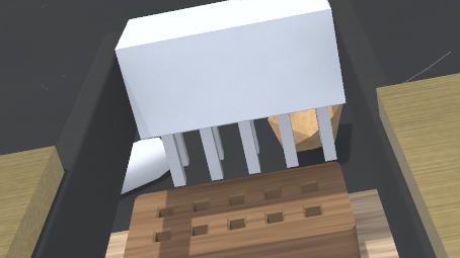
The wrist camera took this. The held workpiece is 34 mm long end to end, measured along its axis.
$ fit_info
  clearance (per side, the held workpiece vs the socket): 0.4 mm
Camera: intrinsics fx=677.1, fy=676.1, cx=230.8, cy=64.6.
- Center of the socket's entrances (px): [236, 210]
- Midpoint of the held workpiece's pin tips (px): [254, 160]
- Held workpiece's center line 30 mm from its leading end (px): [226, 32]
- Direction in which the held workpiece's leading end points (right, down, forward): [0.20, 0.91, 0.37]
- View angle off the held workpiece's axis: 60.0°
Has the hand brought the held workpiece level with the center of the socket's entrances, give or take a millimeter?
No
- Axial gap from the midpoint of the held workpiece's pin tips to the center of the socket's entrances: 7.9 mm
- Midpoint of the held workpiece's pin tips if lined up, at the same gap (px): [229, 180]
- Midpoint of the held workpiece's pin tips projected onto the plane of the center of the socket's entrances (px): [261, 190]
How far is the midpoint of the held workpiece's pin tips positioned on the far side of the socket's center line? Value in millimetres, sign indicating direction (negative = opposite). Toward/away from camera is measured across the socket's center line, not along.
5.0
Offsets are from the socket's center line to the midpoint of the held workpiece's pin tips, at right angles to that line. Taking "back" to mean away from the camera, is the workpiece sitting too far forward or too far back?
too far back
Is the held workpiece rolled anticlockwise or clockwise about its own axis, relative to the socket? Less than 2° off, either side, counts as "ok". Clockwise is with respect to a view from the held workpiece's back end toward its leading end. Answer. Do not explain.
ok
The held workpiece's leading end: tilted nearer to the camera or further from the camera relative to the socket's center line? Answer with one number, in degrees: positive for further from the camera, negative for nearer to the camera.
-3.4
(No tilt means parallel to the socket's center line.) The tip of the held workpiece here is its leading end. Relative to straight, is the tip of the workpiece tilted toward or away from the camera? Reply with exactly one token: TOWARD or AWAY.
TOWARD
